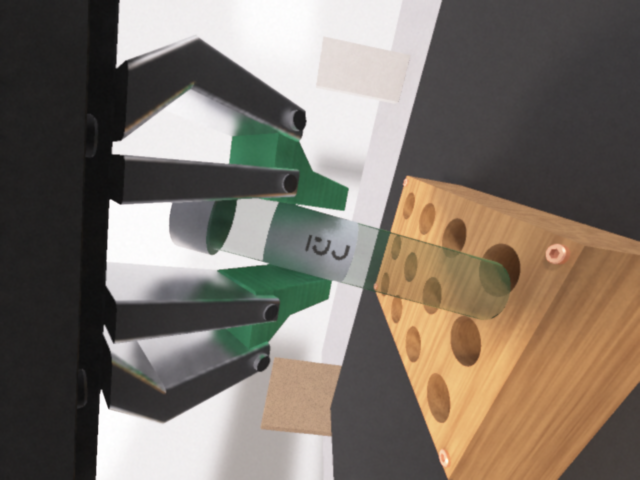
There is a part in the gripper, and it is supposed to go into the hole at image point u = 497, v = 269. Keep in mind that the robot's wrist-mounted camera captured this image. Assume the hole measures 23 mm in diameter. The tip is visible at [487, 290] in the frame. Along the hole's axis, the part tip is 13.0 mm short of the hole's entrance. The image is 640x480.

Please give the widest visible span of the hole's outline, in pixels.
54 px

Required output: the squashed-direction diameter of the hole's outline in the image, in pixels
41 px

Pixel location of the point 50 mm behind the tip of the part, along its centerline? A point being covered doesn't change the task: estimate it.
[361, 255]

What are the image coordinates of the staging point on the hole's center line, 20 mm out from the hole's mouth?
[453, 262]

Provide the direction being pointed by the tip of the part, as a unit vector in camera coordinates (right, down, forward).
[0.96, 0.27, 0.08]

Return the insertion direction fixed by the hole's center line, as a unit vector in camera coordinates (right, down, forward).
[0.99, 0.16, 0.07]

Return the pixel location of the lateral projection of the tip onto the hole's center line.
[468, 265]

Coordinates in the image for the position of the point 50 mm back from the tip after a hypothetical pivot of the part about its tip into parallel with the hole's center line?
[357, 270]

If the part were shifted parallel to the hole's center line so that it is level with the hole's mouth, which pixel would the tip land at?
[520, 295]

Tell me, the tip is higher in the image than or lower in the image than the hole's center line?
Lower

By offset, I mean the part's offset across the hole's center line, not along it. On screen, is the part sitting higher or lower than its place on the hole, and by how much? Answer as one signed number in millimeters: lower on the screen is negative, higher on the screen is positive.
-8.8 mm

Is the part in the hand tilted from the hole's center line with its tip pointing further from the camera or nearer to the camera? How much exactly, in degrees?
Further, 1 degree

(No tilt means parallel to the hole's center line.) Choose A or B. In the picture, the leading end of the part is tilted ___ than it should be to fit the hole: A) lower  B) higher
A

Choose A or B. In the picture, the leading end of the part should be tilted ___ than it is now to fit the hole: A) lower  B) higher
B

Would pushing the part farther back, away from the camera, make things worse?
No

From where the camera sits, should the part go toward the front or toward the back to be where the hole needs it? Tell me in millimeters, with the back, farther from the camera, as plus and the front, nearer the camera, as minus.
+12.5 mm

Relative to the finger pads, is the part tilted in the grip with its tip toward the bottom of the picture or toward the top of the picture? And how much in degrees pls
Down, 6 degrees
